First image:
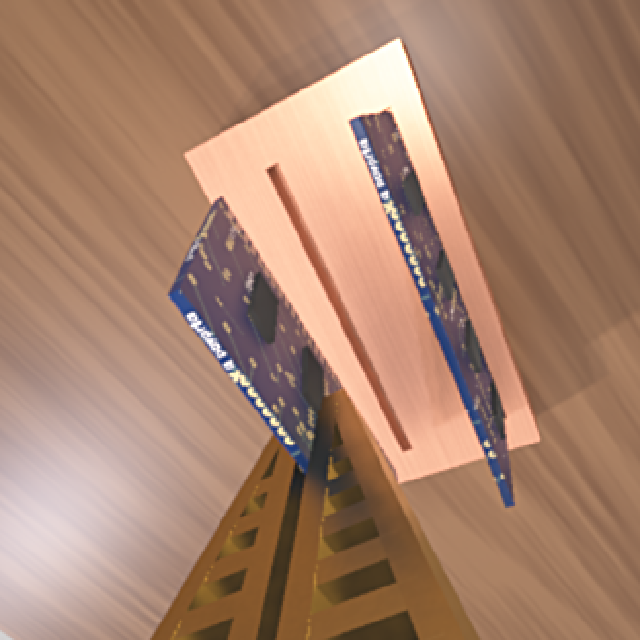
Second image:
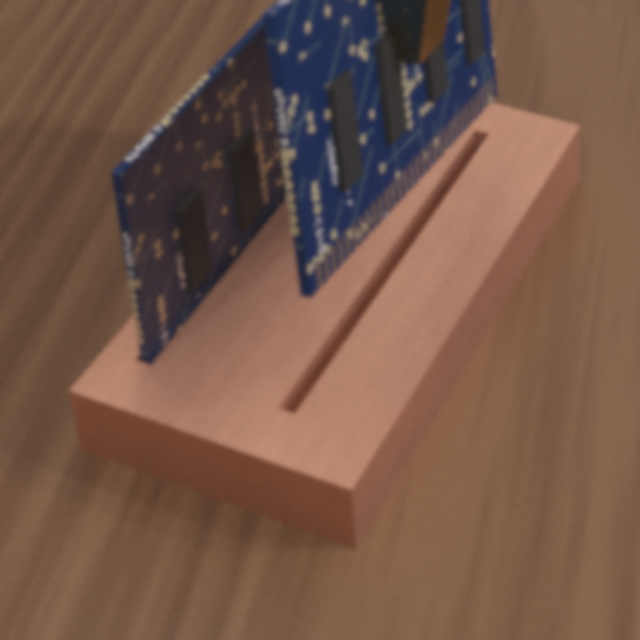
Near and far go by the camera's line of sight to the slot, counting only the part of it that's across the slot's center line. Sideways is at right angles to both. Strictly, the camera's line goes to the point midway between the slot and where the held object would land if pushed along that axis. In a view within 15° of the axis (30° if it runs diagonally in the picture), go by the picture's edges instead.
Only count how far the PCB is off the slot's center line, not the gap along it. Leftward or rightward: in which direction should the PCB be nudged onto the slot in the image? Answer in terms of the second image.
Leftward
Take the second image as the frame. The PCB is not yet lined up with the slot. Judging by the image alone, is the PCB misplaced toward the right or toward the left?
Toward the right
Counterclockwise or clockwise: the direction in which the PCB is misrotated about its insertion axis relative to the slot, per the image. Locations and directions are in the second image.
counterclockwise
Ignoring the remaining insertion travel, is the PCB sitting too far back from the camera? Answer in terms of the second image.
No.
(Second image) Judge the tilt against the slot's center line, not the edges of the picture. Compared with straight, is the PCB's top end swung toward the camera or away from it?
The top end is swung away from the camera.
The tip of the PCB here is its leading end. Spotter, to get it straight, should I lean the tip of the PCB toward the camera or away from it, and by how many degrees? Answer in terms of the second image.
Away from the camera, 13.7°
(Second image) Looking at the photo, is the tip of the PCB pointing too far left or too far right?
It's pointing too far right.
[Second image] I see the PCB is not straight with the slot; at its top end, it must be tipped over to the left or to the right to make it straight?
It must be tipped to the right.
